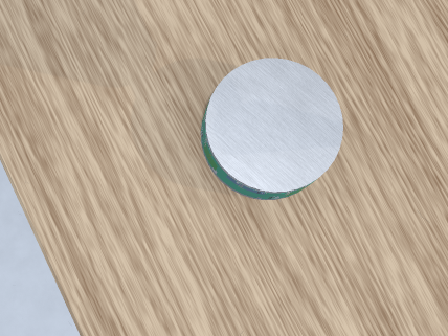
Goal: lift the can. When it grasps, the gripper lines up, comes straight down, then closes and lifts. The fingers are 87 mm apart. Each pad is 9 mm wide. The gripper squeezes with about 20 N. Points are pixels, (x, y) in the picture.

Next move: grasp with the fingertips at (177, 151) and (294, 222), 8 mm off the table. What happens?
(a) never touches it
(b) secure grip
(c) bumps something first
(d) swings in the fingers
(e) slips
e
